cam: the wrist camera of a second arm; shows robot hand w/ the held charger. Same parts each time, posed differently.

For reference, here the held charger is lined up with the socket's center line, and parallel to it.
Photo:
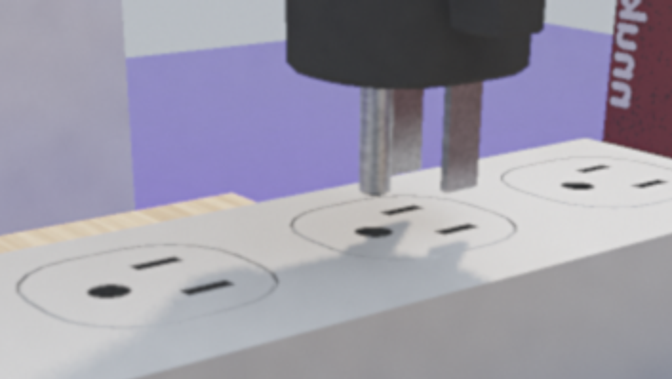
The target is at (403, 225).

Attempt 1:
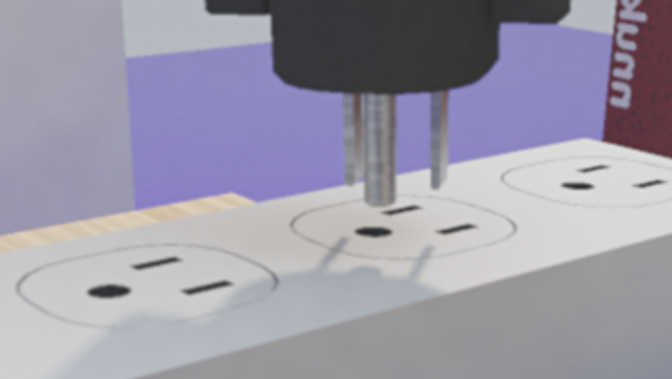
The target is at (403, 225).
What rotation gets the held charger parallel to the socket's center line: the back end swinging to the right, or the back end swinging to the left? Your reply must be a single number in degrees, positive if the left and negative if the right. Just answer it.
-2
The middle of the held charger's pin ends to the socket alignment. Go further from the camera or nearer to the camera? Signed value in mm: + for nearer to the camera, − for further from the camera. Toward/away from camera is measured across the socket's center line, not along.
-7.2
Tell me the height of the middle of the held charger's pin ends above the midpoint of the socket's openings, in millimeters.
6.9 mm

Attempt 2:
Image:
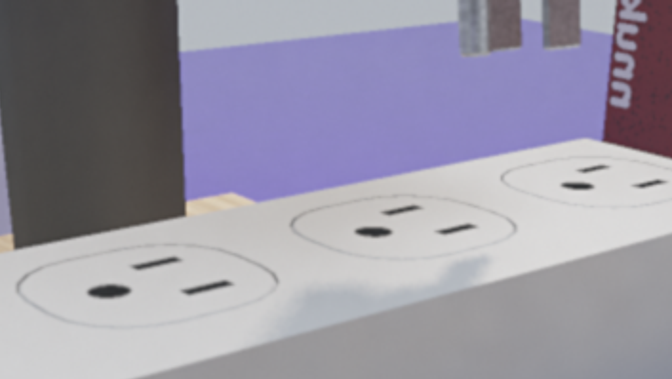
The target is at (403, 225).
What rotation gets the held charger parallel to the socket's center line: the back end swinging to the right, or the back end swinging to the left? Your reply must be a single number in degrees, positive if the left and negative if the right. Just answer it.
-6
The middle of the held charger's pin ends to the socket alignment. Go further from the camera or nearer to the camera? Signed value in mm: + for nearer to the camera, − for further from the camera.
7.4
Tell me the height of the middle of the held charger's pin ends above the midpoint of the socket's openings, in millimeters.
24.4 mm

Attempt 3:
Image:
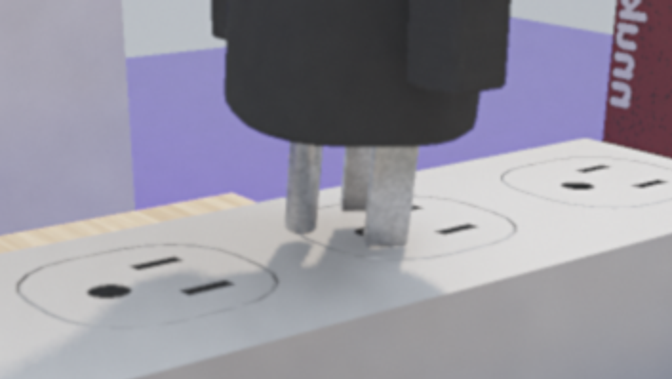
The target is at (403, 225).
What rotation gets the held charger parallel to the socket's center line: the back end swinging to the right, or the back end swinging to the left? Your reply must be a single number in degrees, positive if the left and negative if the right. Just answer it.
5
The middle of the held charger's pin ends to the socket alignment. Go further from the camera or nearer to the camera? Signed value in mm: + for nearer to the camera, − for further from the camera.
-6.9
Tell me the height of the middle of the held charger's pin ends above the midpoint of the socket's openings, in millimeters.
1.3 mm

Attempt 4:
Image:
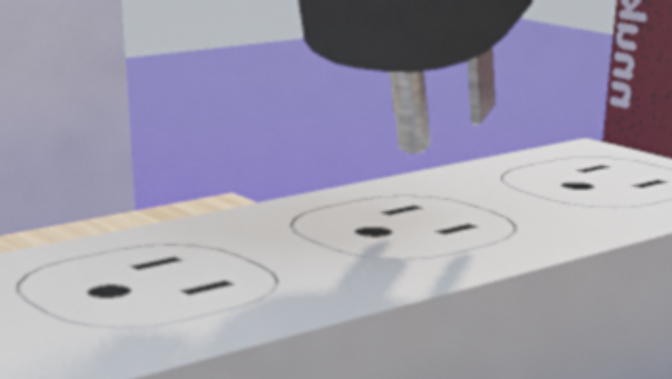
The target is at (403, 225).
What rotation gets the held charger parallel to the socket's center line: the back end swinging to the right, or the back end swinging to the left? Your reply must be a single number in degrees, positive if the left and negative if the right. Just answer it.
-7
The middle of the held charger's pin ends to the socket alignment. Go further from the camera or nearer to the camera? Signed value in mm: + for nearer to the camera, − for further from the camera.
3.6
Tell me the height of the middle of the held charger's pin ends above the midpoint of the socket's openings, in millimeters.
13.9 mm

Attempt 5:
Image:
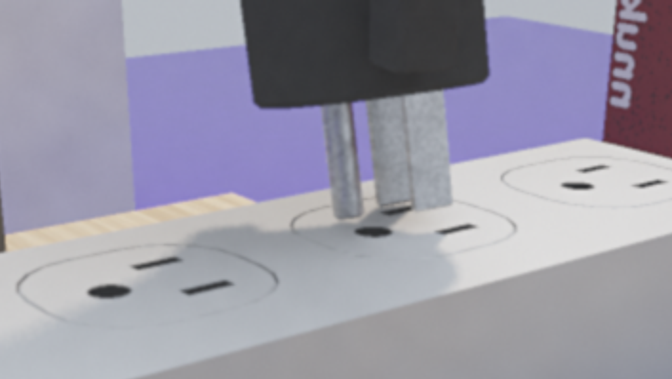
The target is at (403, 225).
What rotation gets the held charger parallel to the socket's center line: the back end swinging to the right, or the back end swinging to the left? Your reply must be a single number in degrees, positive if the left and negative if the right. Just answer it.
-8
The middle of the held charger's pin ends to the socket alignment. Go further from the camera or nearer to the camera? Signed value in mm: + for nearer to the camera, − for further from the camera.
2.8
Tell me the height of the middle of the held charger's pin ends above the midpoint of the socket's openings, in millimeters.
1.3 mm

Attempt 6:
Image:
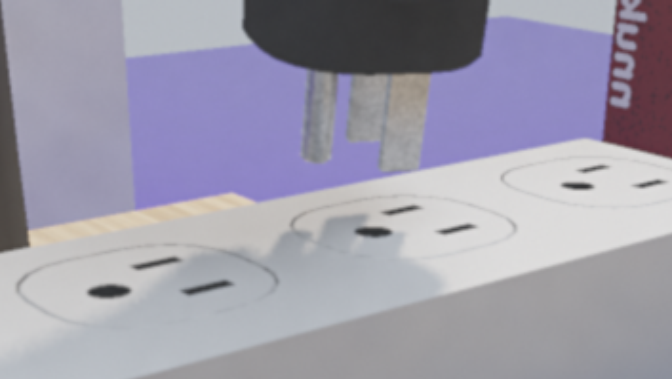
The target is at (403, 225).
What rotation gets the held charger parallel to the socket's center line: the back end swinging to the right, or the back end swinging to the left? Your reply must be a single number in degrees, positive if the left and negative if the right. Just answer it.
5
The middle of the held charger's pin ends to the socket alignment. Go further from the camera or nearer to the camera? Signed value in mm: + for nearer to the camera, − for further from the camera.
8.2
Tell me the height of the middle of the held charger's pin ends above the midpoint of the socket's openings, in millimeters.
8.2 mm

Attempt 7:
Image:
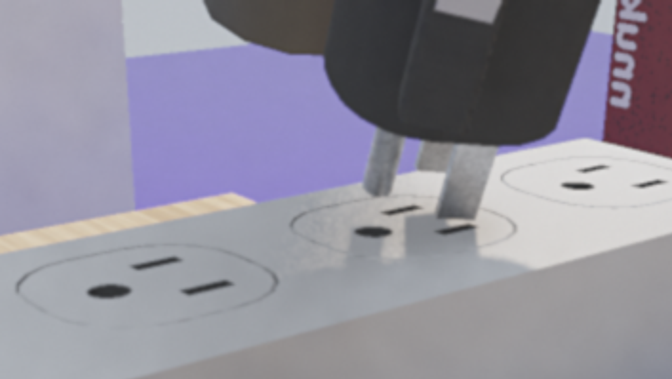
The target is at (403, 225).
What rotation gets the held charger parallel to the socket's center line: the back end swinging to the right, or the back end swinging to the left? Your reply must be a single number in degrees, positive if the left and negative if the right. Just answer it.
12
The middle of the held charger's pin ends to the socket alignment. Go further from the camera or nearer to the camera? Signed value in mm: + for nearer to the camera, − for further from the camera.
5.7
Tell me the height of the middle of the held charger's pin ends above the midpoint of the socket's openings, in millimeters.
3.5 mm
